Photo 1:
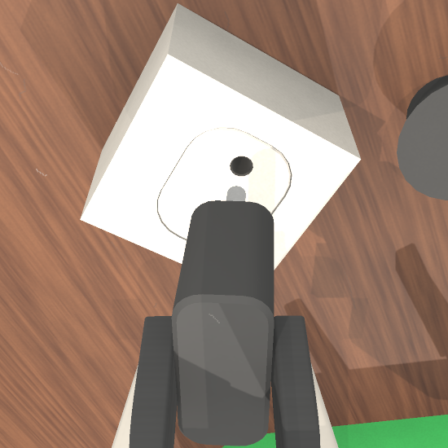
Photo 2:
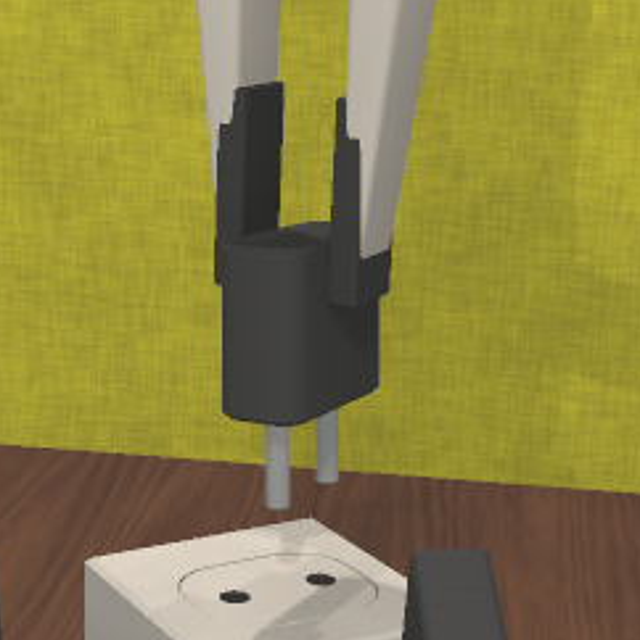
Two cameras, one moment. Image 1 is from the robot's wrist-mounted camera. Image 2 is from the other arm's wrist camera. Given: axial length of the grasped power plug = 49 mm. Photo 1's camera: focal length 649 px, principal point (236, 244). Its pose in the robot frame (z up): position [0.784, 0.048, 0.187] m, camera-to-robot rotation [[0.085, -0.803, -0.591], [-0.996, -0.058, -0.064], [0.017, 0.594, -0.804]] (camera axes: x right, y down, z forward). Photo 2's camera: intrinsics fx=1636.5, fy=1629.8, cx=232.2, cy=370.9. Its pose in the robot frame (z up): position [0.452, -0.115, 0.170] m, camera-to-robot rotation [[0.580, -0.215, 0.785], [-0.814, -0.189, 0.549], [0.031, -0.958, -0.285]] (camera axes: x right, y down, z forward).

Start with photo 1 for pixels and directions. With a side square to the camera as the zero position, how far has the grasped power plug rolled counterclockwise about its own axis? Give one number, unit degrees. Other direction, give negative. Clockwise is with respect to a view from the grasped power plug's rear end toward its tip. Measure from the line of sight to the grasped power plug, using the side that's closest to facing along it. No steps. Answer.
4

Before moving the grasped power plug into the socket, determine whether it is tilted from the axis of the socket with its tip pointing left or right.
Right

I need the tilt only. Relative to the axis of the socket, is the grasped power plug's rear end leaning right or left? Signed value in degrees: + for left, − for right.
4

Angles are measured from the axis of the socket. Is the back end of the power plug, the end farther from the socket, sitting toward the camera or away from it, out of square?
Toward the camera

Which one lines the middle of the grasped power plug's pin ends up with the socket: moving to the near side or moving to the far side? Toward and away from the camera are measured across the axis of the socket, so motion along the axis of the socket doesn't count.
Far side

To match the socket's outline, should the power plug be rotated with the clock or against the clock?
with

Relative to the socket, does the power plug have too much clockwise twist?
No.
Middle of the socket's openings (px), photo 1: (223, 193)
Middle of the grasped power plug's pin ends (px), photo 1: (236, 227)
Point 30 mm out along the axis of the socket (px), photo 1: (223, 263)
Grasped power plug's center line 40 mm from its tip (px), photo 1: (225, 343)
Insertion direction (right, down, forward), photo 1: [-0.02, -0.59, 0.80]
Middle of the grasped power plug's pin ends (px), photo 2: (302, 494)
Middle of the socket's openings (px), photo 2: (278, 588)
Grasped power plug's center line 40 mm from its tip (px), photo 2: (303, 284)
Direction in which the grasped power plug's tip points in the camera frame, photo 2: [0.01, 0.97, 0.22]
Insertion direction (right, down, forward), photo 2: [-0.03, 0.96, 0.29]
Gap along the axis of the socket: 19 mm
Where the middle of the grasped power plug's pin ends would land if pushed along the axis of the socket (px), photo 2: (298, 587)
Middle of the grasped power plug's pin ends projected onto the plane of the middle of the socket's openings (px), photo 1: (235, 186)

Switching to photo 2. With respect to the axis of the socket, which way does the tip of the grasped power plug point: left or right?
Right

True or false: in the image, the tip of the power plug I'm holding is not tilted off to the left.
True
